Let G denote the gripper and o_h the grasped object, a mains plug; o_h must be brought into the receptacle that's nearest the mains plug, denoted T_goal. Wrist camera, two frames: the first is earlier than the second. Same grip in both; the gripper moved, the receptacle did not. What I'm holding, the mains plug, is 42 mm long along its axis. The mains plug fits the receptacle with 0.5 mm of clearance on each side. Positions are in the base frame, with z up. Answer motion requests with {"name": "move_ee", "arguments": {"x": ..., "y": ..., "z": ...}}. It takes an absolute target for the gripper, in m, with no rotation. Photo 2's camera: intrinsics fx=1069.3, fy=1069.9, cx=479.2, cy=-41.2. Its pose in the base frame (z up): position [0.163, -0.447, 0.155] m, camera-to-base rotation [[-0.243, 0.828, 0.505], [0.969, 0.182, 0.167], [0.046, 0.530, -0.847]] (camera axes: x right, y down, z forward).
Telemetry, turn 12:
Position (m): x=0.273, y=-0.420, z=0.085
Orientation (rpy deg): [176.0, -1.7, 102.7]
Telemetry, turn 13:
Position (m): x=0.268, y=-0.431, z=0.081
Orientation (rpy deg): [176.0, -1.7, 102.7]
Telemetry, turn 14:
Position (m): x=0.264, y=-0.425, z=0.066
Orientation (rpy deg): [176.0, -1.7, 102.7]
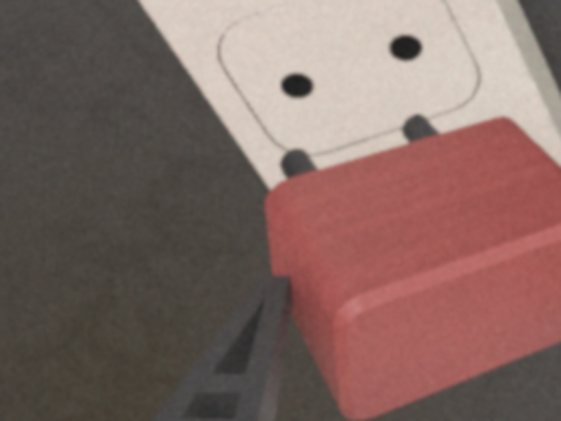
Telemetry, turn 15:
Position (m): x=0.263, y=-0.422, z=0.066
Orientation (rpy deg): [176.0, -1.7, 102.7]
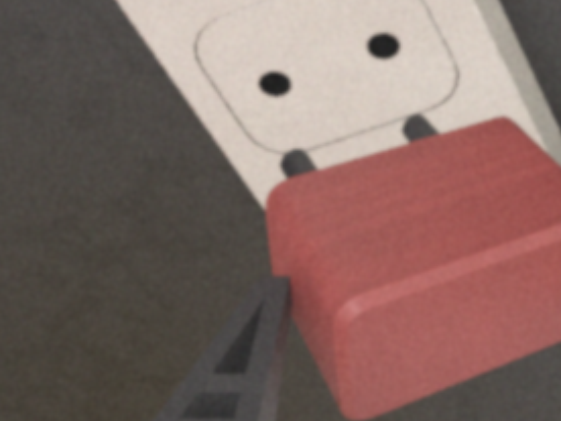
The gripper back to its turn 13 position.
{"name": "move_ee", "arguments": {"x": 0.268, "y": -0.431, "z": 0.081}}
